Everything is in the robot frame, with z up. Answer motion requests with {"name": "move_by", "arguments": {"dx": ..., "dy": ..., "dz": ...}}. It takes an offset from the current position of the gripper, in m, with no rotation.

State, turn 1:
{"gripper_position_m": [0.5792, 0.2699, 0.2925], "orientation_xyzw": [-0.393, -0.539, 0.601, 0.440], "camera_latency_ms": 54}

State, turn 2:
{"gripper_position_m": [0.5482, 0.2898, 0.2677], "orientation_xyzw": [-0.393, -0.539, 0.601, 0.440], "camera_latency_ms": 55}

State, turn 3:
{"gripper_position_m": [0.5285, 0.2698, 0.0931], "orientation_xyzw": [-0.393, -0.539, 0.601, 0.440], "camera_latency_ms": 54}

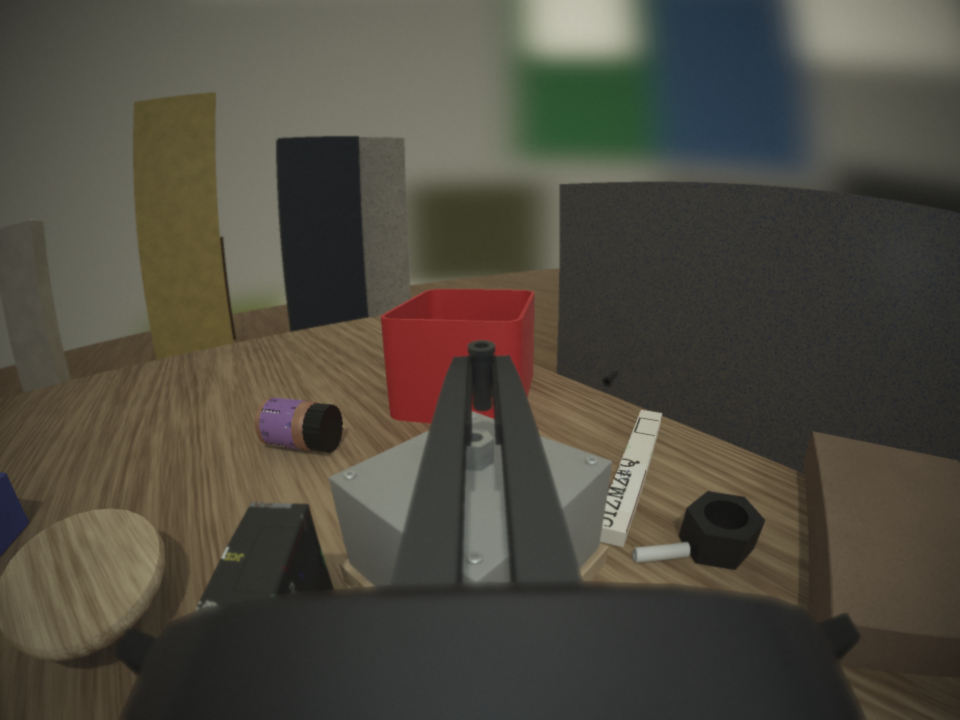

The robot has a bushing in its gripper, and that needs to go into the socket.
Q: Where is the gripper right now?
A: [0.5285, 0.2698, 0.0931]
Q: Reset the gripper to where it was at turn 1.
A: {"name": "move_by", "arguments": {"dx": 0.0507, "dy": 0.0001, "dz": 0.1994}}
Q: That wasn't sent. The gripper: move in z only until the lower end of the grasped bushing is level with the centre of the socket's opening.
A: {"name": "move_by", "arguments": {"dx": 0.0000, "dy": 0.0000, "dz": -0.0122}}
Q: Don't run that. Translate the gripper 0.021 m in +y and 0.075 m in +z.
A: {"name": "move_by", "arguments": {"dx": 0.0000, "dy": 0.0210, "dz": 0.0750}}
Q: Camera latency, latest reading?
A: 54 ms
